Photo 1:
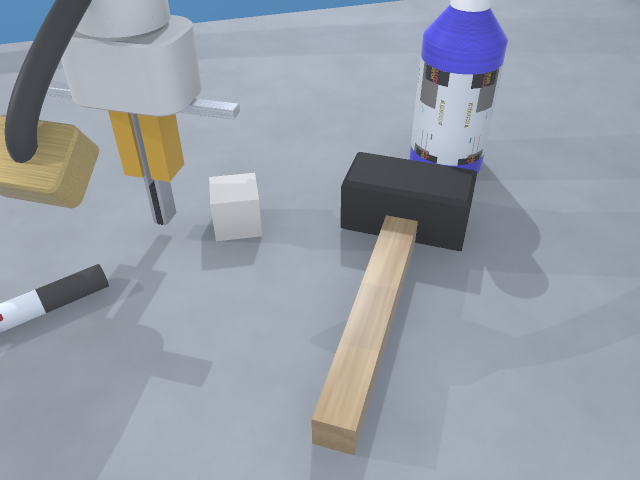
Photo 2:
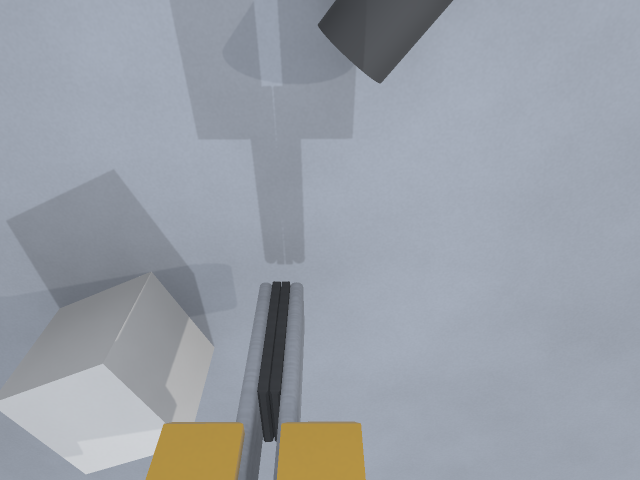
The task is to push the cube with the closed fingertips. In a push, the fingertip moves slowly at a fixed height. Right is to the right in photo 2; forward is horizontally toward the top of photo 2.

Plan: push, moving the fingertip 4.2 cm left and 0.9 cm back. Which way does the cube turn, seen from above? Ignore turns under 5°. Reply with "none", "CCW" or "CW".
CCW
